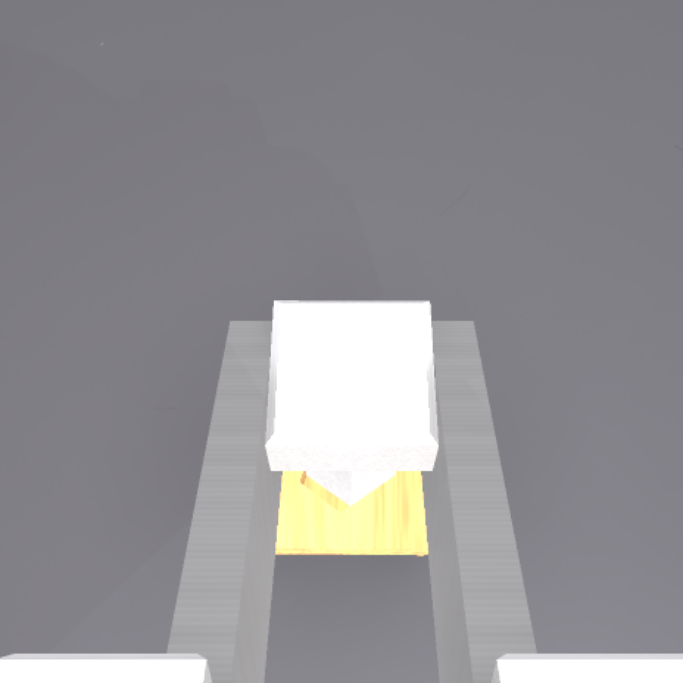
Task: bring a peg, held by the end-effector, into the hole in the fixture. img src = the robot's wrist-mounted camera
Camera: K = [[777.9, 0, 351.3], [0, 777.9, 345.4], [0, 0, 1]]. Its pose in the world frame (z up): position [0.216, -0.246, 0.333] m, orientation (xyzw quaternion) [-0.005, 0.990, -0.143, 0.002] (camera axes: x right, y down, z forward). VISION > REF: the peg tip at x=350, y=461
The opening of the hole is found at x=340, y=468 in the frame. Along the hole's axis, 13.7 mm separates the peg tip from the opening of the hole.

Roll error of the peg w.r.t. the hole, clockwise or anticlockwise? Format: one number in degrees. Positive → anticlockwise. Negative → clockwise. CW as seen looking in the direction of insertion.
+1
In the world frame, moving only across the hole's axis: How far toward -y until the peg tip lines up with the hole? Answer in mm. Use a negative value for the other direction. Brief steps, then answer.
Move to the right ≈ -1.7 mm, along [-1.00, -0.01, 0.00]
Move toward the bottom of the picture ≈ -0.7 mm, along [-0.01, 1.00, 0.00]
y: -1.7 × -0.01 + -0.7 × 1.0 = -0.7 mm
So: +0.7
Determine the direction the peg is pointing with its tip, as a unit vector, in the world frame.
[0.01, 0.24, -0.97]
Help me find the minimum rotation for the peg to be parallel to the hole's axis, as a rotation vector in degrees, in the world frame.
[-14, 0, 0]
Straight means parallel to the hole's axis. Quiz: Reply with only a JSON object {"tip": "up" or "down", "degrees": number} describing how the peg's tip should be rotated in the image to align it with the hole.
{"tip": "up", "degrees": 14}
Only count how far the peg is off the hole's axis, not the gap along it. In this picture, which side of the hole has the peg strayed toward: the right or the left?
It has strayed toward the right.
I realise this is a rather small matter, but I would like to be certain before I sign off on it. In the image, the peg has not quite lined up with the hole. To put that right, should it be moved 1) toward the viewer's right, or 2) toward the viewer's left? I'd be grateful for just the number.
2
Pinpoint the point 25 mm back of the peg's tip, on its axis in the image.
x=351, y=383
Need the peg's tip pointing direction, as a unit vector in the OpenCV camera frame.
[-0.01, 0.50, 0.86]
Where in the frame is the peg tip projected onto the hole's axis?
x=339, y=456
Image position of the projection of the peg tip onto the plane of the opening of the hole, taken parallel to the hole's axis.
x=350, y=473
